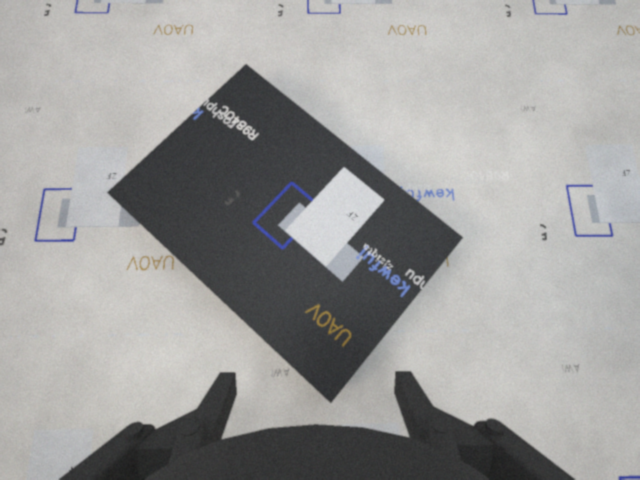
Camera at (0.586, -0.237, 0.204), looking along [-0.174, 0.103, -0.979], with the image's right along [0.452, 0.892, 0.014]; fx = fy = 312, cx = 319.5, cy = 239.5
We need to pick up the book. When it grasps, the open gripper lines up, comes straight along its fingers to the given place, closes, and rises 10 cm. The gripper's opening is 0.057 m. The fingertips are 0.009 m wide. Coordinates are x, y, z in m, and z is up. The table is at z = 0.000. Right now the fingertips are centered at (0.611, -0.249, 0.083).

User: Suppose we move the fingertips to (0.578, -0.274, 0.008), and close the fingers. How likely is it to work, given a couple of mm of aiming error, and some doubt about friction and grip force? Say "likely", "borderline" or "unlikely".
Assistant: unlikely

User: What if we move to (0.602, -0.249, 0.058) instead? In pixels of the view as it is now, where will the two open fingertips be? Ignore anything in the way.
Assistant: (242, 350) and (370, 349)

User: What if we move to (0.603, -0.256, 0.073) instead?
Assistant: (220, 366) and (364, 365)

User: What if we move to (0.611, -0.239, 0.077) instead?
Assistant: (266, 365) and (414, 364)

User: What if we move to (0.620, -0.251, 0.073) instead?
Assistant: (249, 399) and (395, 397)
